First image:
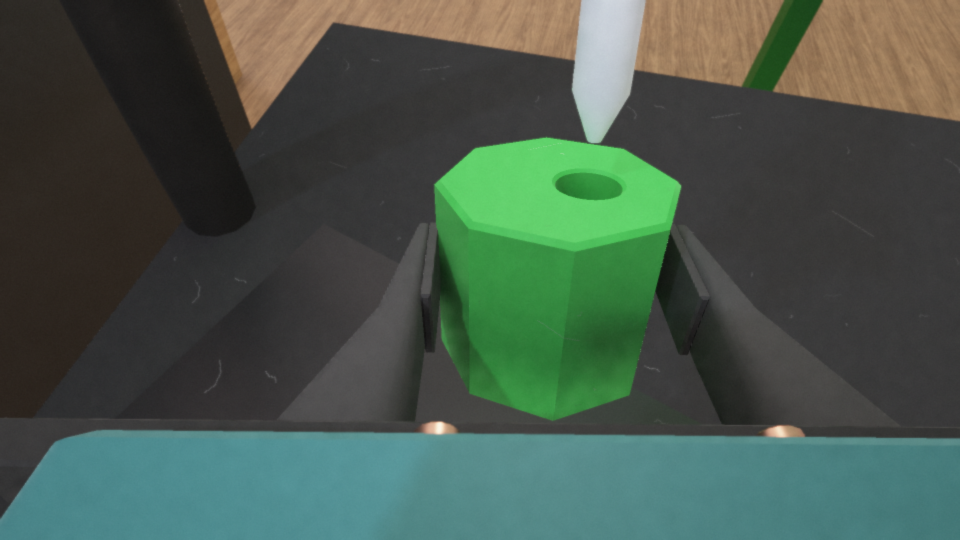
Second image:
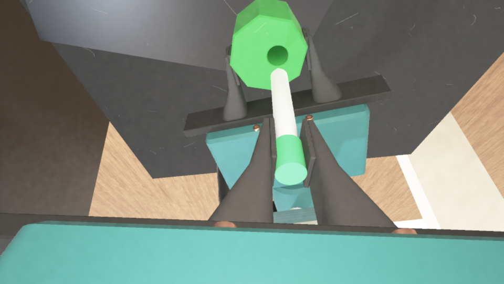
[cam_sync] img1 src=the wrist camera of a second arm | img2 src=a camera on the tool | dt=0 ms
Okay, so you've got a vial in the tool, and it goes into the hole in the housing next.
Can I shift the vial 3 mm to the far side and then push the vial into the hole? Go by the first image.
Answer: Yes. It's already straight, so go ahead.
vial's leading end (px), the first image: [594, 140]
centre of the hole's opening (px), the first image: [588, 183]
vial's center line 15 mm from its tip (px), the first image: [608, 32]
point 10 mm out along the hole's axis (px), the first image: [597, 123]
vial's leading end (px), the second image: [278, 69]
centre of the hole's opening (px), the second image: [277, 56]
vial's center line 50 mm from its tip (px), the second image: [285, 130]
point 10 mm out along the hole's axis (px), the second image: [278, 64]
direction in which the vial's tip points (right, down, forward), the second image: [0.02, -0.65, 0.76]
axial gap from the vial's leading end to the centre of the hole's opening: 9 mm
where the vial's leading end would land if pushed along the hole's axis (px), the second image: [277, 62]
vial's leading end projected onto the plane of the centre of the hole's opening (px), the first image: [587, 192]
